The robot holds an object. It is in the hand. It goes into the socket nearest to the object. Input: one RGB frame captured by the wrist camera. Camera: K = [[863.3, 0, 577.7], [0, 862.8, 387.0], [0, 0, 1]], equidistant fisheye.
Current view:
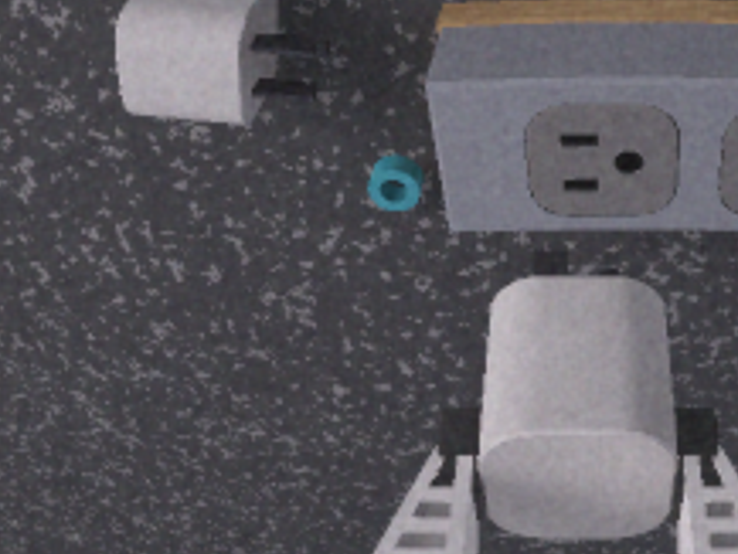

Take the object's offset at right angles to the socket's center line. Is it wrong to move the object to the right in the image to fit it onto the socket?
No
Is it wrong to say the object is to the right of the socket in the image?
Yes
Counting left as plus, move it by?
-4.6 mm
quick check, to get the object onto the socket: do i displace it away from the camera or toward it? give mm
away from the camera, 1.9 mm
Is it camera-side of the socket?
Yes.
